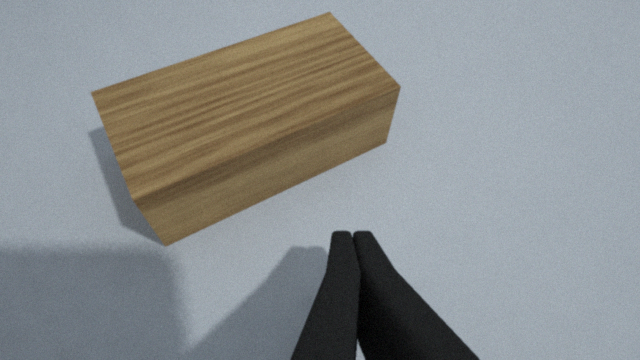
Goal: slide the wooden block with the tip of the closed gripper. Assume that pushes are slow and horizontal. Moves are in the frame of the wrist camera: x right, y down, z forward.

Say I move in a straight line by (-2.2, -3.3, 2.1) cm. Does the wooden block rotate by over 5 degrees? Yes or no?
No
